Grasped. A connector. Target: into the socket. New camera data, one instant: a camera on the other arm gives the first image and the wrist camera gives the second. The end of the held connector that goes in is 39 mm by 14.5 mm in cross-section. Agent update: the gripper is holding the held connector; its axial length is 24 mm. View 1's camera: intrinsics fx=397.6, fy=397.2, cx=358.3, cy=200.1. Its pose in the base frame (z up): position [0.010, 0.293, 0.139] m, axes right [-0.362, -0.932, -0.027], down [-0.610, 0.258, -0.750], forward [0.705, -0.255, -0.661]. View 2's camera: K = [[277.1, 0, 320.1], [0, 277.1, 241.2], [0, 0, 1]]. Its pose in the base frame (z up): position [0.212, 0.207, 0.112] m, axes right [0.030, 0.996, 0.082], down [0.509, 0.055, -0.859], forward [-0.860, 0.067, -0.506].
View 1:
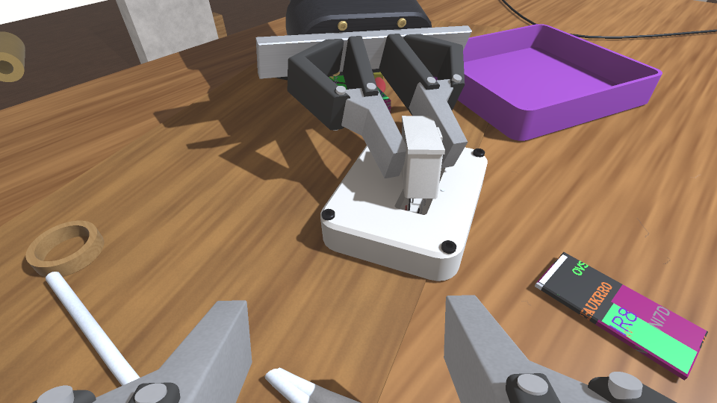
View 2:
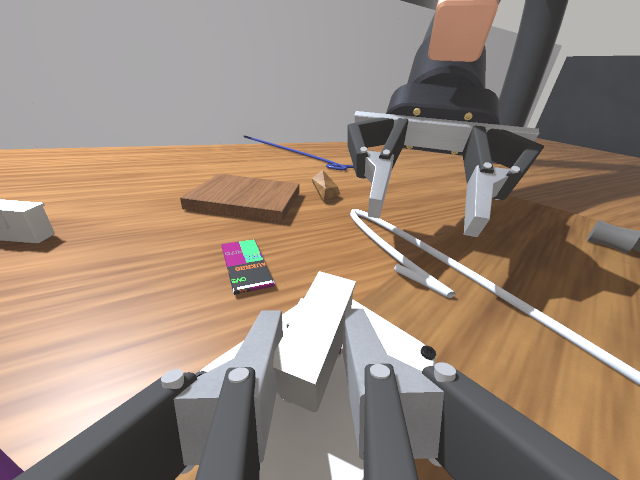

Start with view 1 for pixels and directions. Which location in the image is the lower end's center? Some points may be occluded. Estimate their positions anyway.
(417, 178)

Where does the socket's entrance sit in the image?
(421, 185)

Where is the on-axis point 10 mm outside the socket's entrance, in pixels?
(423, 168)

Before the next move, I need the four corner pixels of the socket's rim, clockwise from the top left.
(417, 159), (446, 165), (426, 215), (393, 207)

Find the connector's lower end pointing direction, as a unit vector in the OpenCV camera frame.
[-0.01, 0.85, 0.52]

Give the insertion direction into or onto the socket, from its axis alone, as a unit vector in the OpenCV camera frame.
[0.03, 0.75, 0.66]

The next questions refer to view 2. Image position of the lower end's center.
(318, 354)

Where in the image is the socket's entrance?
(313, 356)

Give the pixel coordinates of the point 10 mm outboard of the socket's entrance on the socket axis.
(314, 339)

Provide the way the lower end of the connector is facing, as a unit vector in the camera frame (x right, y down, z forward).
[0.01, 0.77, 0.63]

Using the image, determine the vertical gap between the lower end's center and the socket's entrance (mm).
3.7 mm

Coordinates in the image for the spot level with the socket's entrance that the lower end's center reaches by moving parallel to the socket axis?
(317, 360)

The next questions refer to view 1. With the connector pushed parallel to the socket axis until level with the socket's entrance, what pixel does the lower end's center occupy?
(416, 184)

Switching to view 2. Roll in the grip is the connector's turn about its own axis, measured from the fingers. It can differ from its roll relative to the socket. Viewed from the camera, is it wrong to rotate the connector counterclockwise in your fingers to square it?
No

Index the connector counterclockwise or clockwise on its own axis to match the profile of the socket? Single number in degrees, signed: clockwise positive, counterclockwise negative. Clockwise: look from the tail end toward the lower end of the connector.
20.6

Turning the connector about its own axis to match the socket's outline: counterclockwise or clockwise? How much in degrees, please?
clockwise, 20.6°

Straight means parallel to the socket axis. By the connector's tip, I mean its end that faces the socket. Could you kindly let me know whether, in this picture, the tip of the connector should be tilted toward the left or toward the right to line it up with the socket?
The tip should be tilted toward the left.

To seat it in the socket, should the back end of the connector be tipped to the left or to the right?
right

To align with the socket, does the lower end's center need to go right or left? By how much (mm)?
left, 2.0 mm

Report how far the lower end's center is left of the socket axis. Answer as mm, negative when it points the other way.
-2.0

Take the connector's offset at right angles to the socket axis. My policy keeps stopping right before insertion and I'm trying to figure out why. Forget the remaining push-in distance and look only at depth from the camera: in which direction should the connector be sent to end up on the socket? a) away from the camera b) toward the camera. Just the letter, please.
a

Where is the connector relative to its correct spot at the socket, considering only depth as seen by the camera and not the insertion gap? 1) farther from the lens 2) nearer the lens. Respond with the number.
2

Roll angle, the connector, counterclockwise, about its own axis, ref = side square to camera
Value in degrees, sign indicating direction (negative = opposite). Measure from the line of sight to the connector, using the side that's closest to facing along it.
-23.2

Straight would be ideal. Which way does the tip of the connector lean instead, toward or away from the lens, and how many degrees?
Away from the lens, 9.3°

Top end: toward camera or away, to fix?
away
